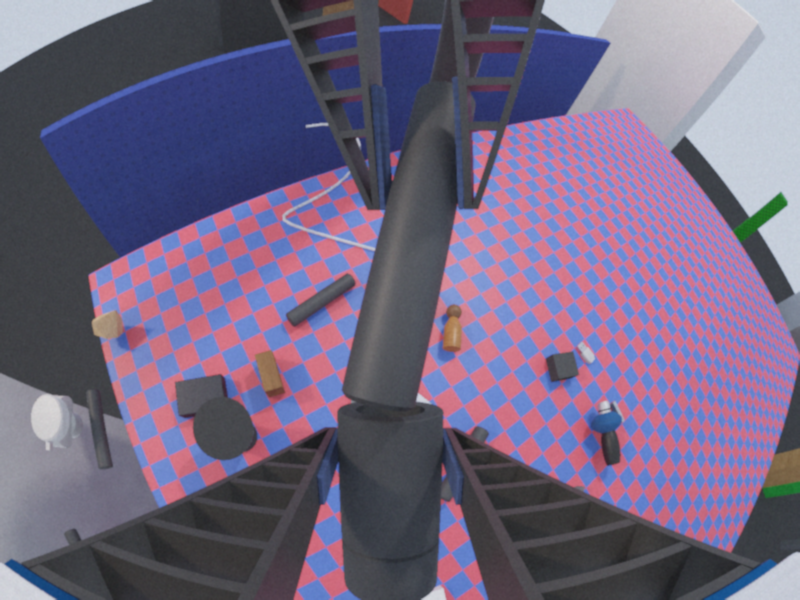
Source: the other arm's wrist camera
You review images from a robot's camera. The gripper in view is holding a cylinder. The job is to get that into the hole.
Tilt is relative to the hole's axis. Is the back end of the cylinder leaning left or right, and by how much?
Right, 13°
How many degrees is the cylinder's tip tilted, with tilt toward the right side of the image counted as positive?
-13°
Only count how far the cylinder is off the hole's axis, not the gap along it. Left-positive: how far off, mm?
3 mm
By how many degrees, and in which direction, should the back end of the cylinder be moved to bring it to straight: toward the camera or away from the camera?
4°, toward the camera
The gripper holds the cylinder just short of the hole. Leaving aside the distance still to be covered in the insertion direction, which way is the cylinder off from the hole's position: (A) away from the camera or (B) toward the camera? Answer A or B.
B
